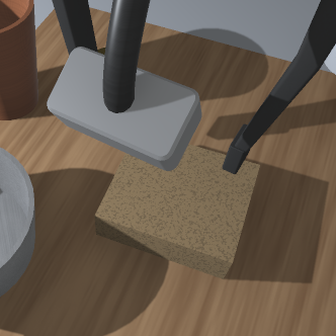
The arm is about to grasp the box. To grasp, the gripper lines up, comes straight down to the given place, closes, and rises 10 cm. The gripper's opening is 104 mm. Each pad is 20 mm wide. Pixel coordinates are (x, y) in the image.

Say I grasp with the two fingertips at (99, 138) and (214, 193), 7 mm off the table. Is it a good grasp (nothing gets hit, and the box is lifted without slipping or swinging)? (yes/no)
no
